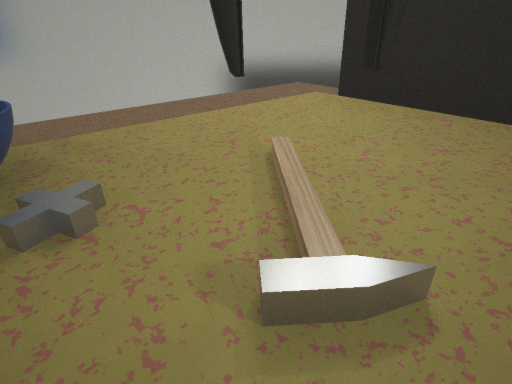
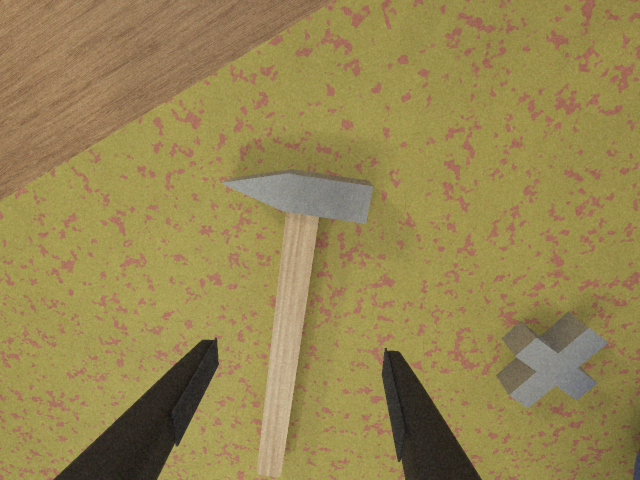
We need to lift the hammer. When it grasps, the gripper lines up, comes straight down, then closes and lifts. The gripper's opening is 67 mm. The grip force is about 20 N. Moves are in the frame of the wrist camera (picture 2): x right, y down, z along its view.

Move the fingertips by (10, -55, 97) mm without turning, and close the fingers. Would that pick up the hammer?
Yes

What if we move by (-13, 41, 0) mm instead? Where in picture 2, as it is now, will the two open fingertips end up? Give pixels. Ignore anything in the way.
(185, 451) and (350, 463)

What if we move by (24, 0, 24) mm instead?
(283, 334) and (424, 343)

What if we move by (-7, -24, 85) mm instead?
(246, 272) and (348, 277)

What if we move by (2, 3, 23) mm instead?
(237, 342) and (378, 351)

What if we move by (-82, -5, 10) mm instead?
(36, 332) and (188, 341)

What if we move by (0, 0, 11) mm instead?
(225, 342) and (378, 352)

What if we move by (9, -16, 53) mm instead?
(263, 291) and (382, 297)
